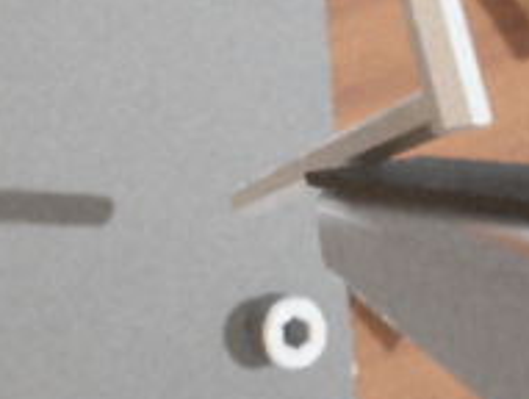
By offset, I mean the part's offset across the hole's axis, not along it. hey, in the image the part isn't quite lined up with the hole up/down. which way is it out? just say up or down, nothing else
up
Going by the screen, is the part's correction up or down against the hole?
The correction is down on the screen.
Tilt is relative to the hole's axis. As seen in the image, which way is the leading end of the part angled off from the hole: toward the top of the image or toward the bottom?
bottom
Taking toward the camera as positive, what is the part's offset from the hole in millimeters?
12.8 mm
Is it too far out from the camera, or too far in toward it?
Too far in toward the camera, 12.8 mm.
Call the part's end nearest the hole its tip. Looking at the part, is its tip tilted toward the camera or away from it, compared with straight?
away
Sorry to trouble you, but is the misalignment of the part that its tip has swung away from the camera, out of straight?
Yes
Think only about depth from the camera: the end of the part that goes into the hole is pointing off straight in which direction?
Away from the camera
